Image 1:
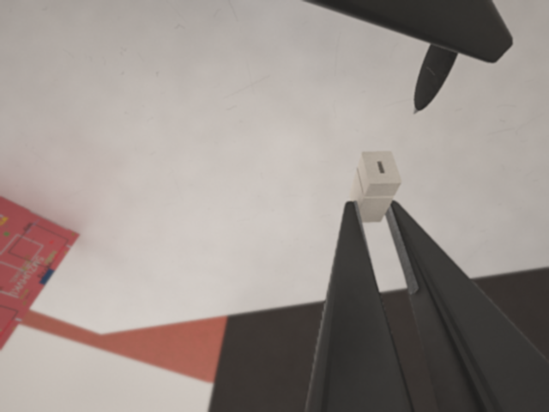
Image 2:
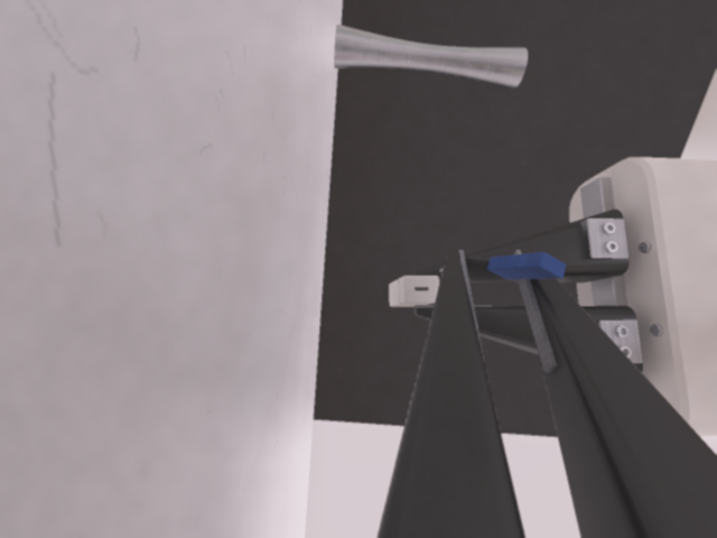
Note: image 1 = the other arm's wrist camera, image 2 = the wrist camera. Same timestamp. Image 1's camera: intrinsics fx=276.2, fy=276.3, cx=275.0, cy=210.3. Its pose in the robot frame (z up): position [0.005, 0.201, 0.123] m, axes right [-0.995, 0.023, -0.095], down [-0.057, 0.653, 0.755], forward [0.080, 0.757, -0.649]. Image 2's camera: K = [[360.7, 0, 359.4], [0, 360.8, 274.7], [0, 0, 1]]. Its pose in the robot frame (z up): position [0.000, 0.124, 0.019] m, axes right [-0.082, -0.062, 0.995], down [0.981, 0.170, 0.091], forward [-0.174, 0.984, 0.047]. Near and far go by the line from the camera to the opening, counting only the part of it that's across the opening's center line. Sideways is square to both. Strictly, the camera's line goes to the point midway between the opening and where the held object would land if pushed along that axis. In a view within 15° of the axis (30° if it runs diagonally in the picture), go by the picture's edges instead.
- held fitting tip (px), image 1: (414,110)
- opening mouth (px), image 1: (380,166)
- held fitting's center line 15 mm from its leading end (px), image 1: (436,63)
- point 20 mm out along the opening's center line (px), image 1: (401,114)
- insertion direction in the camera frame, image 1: [0.03, 0.57, 0.82]
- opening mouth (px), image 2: (421,288)
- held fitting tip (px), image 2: (442,272)
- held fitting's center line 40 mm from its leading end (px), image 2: (550,265)
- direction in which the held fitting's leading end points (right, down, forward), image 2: [-0.42, 0.03, 0.91]
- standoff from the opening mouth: 21 mm
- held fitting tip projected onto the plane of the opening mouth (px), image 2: (421,281)
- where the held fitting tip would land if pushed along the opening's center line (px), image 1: (390,166)
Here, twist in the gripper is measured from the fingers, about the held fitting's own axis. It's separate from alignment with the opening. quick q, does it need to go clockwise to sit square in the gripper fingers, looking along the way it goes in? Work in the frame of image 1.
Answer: no
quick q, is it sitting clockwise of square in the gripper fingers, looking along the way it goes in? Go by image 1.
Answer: yes
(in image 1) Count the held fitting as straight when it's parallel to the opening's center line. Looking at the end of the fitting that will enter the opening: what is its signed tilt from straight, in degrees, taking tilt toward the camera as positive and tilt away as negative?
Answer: -17°
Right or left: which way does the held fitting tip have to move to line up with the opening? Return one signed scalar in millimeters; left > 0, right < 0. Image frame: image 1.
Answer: 3
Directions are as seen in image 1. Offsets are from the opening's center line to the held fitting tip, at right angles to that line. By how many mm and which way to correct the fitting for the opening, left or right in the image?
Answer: 3 mm left
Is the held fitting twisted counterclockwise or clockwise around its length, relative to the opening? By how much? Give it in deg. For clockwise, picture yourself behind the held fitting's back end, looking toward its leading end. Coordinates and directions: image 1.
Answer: clockwise, 18°
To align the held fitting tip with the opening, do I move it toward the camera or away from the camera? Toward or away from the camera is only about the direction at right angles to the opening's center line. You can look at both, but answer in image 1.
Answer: toward
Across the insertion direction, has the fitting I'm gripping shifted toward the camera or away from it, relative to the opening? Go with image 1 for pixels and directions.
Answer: It has shifted away from the camera.
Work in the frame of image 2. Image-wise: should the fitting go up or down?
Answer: Down
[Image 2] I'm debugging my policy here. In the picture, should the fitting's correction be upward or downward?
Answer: Downward
